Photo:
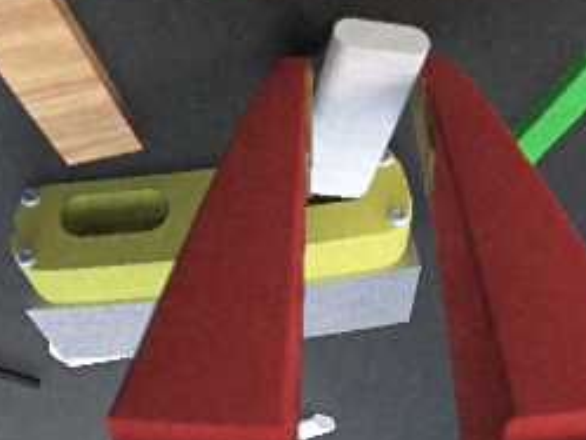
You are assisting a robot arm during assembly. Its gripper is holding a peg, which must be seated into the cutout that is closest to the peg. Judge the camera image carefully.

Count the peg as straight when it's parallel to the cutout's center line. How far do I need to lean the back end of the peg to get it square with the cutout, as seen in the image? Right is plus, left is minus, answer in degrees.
-12°

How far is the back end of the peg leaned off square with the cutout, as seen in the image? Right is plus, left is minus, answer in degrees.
12°

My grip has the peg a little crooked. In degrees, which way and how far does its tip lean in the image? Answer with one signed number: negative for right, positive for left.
12°

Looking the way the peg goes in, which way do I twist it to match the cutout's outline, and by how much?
Counterclockwise, 9°

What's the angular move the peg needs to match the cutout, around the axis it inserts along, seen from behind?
9 degrees counterclockwise

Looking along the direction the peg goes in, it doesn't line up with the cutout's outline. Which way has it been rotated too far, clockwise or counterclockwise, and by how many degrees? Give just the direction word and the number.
clockwise 9

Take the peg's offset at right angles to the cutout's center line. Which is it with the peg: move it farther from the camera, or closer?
Move it farther from the camera, 3.6 mm.

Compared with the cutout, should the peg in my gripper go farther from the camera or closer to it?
It should go farther from the camera.

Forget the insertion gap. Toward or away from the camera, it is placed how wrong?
Too much toward the camera
